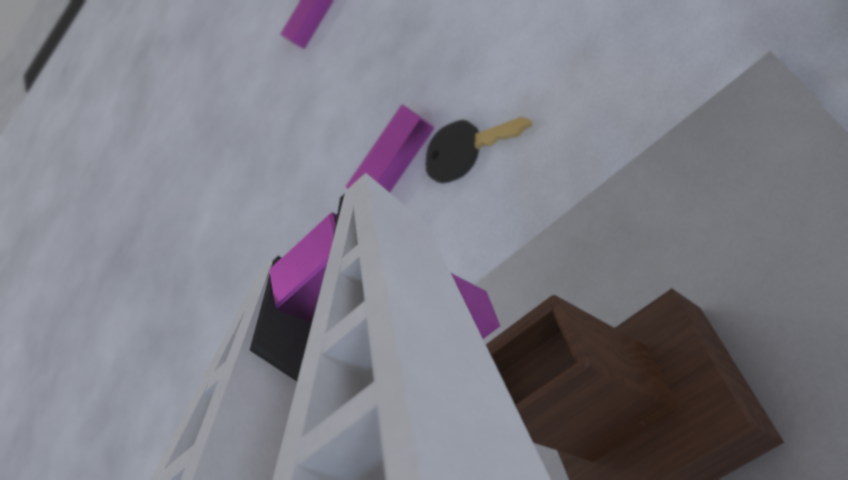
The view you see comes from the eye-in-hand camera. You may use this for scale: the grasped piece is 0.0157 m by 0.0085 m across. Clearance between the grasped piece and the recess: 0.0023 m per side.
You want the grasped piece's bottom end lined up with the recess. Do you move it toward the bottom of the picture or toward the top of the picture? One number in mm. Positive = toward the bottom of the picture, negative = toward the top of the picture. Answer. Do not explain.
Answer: 1
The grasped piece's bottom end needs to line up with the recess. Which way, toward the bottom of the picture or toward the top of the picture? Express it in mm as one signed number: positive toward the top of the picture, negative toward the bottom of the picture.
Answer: -1
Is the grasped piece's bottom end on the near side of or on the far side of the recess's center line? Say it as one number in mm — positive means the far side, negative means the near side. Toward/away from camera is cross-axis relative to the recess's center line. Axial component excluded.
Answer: 1
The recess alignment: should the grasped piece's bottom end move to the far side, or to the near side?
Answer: near side
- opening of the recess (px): (522, 361)
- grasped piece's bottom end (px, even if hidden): (464, 332)
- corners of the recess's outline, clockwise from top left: (477, 362), (549, 309), (573, 361), (496, 414)
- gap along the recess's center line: 19 mm
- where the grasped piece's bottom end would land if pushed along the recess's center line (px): (521, 357)
